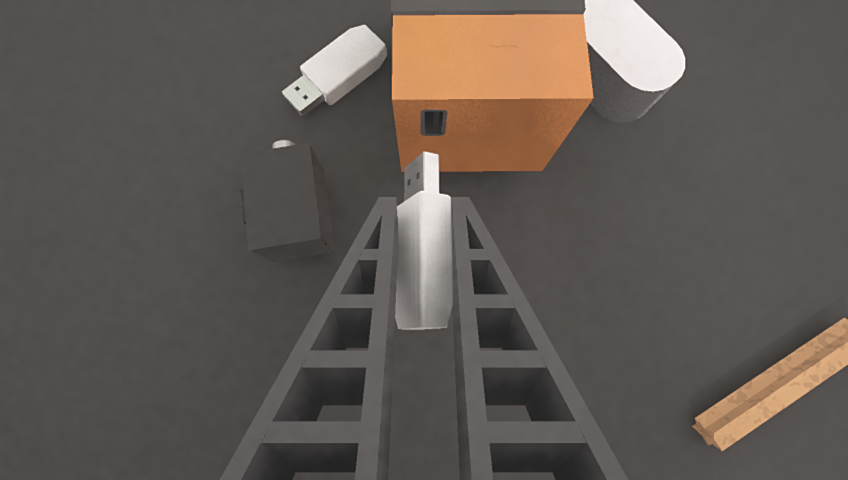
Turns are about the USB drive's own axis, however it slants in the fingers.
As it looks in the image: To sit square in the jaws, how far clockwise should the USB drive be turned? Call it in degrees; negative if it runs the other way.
-28.2

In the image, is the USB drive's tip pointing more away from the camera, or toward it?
away
